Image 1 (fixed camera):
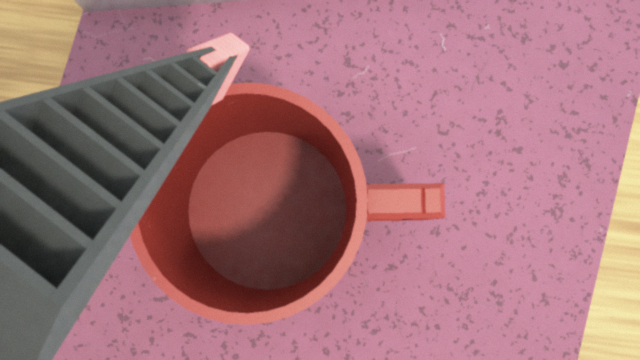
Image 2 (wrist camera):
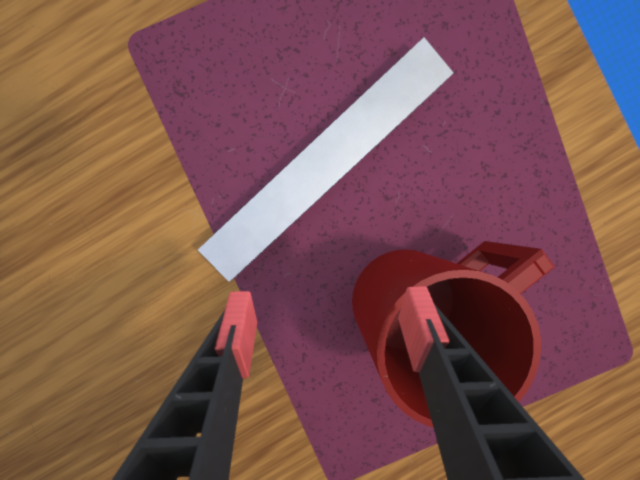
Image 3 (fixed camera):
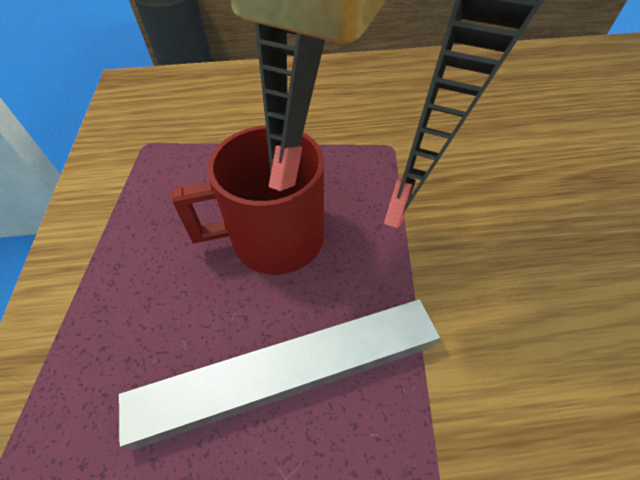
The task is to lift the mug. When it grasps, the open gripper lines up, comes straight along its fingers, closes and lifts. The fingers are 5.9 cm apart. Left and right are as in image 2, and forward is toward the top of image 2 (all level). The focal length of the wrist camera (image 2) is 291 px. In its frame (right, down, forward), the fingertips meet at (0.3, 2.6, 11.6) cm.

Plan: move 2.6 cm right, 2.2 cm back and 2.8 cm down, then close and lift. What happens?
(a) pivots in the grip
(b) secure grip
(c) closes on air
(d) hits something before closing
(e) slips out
b

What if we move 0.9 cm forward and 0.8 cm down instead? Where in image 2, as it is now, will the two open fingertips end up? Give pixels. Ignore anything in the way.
(257, 281) and (396, 277)

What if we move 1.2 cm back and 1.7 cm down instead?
(261, 320) and (390, 316)

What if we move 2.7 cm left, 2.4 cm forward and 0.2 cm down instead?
(185, 247) and (335, 244)

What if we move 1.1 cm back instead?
(254, 334) and (401, 330)

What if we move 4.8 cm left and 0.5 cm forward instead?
(131, 295) and (283, 291)

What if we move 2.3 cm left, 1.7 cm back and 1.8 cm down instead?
(212, 331) and (340, 327)

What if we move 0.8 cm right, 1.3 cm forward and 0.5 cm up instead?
(272, 277) and (427, 273)

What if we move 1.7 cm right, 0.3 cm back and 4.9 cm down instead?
(300, 285) and (403, 282)
